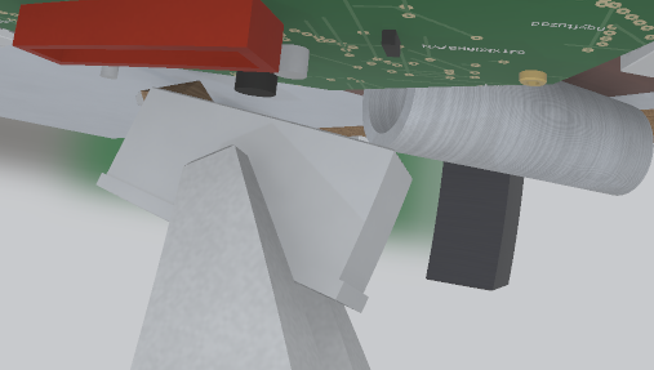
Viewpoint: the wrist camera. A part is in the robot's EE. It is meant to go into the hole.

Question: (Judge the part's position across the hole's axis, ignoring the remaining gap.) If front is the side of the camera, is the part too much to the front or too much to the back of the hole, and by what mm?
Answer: Too much to the front, 15.6 mm.

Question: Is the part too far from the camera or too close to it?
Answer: Too close to the camera, by 15.6 mm.

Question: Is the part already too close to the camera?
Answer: Yes

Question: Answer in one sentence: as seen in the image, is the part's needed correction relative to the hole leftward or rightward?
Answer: Its needed correction is leftward.

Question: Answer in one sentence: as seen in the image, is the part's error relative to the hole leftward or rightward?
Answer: Its error is rightward.

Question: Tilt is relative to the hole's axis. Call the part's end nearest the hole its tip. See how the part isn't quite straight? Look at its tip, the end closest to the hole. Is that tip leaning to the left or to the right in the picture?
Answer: Right

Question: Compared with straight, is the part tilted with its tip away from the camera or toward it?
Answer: It's tilted with its tip away from the camera.

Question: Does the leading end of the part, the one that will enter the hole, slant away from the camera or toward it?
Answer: away

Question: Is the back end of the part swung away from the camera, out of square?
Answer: No
